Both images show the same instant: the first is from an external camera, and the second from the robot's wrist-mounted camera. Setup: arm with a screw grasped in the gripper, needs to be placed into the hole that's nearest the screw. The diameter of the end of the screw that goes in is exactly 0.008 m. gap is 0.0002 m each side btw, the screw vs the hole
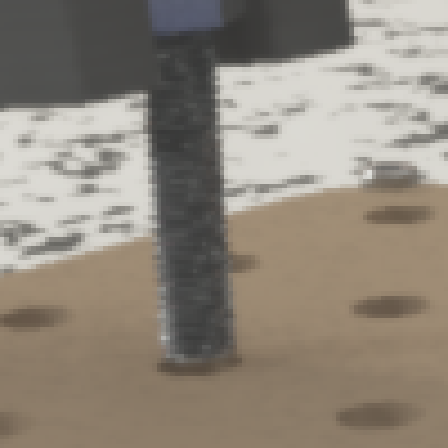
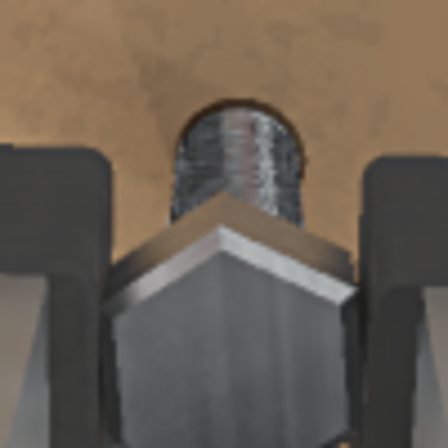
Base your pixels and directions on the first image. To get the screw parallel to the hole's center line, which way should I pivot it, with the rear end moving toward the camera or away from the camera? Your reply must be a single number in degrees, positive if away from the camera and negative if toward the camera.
0.0
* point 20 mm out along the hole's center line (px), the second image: (236, 247)
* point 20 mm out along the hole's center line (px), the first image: (185, 168)
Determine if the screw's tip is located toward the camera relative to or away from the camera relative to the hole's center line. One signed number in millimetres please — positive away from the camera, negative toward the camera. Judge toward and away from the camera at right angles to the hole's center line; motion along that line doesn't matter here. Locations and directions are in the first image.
0
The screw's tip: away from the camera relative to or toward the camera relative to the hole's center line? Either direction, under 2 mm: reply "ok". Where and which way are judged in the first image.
ok
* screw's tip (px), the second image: (237, 167)
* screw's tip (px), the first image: (199, 353)
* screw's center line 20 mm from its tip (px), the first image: (184, 157)
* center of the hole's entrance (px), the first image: (199, 363)
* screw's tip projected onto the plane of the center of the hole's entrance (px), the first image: (199, 363)
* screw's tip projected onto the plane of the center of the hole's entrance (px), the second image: (237, 163)
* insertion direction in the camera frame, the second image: [0.08, -0.28, 0.96]
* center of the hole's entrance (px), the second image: (238, 162)
